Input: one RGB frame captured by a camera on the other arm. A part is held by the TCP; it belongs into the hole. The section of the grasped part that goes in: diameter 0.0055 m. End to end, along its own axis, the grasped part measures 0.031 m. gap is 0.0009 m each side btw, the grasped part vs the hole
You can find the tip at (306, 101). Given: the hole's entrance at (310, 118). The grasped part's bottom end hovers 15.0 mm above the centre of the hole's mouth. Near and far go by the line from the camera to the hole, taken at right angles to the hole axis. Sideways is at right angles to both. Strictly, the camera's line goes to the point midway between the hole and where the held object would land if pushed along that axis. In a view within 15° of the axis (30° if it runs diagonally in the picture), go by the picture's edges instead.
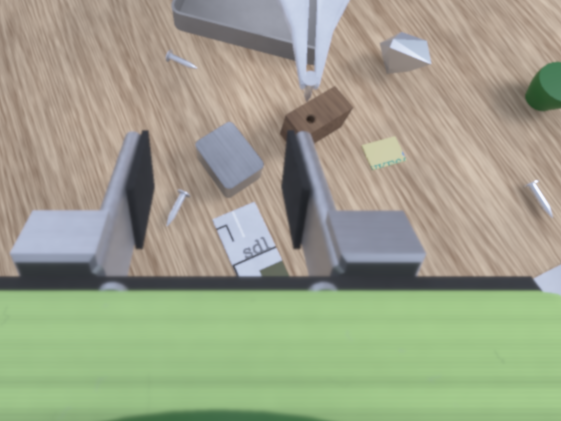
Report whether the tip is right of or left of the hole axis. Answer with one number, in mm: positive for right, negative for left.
-8.5
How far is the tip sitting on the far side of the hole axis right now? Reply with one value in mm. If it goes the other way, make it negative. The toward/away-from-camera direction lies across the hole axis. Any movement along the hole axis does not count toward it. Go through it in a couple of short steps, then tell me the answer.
Tip at (306, 101), hole at (310, 118)
Gap along the axis ≈ 15.0 mm
Pushed straight in, it lands at (302, 110)
Its miss has a component of 4.8 px away from the camera
Scale that way ≈ 1.09 px/mm
Offset = 4.8 / 1.09 = 4.4 mm
Final answer: +4.4
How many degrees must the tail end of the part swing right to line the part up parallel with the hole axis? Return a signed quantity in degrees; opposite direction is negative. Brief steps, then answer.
Tip at (306, 101)
30 mm back along its center line: (310, 78)
If it were straight, that would be at (314, 80)
The difference has a component of 4.6 px left
At about 1.41 px/mm, that's 4.6 / 1.41 = 3.3 mm
Its tail end leans asin(3.3 / 30) = 6° that way, so its tip points right
Final answer: +6
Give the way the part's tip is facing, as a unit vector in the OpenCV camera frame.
[0.10, 0.40, 0.91]
